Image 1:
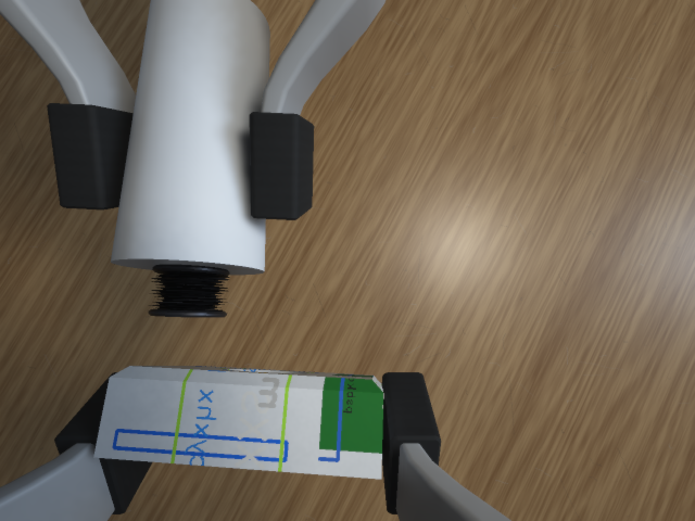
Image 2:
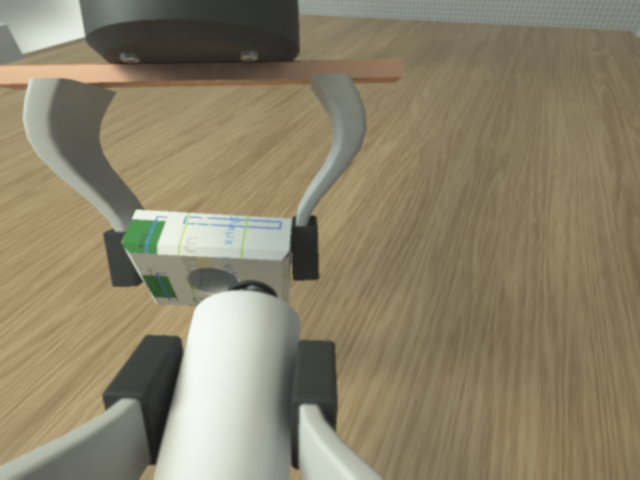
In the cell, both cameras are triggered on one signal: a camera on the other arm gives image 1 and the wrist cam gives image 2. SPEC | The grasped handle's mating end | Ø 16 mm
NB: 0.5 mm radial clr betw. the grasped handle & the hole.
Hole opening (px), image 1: (268, 371)
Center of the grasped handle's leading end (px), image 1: (188, 316)
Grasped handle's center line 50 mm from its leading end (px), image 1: (207, 93)
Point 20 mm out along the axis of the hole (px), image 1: (277, 284)
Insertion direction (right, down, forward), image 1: [-0.05, 0.97, -0.26]
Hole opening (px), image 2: (213, 282)
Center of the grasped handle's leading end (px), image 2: (252, 295)
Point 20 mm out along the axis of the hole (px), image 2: (201, 337)
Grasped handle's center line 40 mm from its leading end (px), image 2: (230, 437)
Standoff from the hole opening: 1.05 cm
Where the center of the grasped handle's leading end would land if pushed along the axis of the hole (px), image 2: (256, 267)
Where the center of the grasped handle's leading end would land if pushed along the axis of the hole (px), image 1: (180, 367)
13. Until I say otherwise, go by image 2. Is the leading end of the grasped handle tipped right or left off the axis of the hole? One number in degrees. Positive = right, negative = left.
1
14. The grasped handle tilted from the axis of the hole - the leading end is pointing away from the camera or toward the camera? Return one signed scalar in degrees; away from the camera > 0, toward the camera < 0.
8
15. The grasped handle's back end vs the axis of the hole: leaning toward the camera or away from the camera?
Toward
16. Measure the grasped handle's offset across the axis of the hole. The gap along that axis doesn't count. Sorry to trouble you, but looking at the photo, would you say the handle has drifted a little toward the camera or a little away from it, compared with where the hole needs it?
toward
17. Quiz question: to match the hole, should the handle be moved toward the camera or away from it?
Away from it
